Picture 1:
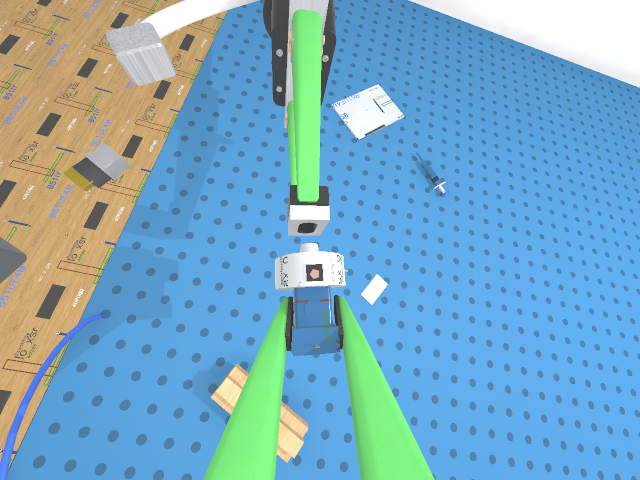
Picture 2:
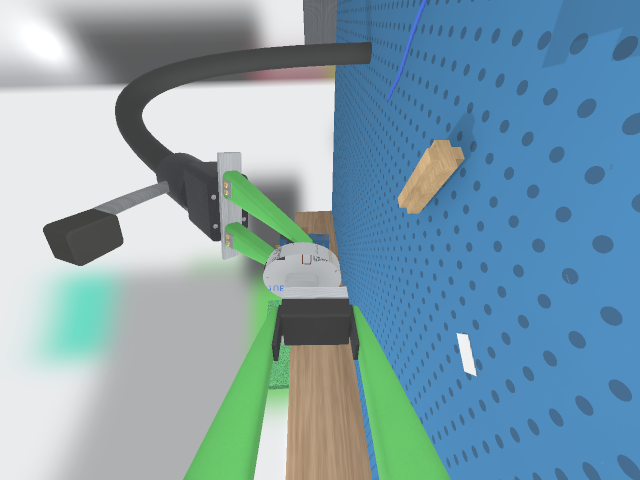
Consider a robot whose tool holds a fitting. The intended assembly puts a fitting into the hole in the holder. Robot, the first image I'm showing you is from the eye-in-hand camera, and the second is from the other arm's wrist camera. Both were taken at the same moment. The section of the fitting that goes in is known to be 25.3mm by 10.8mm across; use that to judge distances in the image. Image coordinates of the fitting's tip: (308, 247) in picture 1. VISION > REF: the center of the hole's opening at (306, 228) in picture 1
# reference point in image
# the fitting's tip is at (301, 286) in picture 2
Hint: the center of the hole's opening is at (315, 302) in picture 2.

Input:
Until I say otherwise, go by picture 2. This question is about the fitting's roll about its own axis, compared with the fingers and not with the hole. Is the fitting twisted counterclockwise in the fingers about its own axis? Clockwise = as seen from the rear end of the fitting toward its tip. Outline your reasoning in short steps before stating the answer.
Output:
Across its tip, its midline runs from (285, 286) to (318, 286)
Square in the fingers, that would run from (285, 284) to (318, 288)
So it's rolled about 6° clockwise
Answer: No
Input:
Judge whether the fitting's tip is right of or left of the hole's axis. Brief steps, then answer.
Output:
Tip at (301, 286), hole at (315, 302)
Gap along the axis ≈ 15.3 mm
Pushed straight in, it lands at (300, 301)
Its miss has a component of 14.7 px left
Scale that way ≈ 1.52 px/mm
Offset = 14.7 / 1.52 = 9.7 mm
Answer: Left
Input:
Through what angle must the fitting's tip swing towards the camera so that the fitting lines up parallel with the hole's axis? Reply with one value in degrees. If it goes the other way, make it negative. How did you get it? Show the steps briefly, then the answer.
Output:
Tip at (301, 286)
30 mm back along its center line: (303, 263)
If it were straight, that would be at (303, 262)
The difference has a component of 0.5 px farther from the camera
At about 1.02 px/mm, that's 0.5 / 1.02 = 0.5 mm
Its rear end leans asin(0.5 / 30) = 1° that way, so its tip points closer to the camera
Answer: -1
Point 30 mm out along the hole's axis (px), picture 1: (308, 271)
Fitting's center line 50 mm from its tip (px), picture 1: (312, 328)
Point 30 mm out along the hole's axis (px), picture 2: (315, 274)
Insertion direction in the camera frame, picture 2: [0.02, 0.46, -0.89]
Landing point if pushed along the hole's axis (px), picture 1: (307, 224)
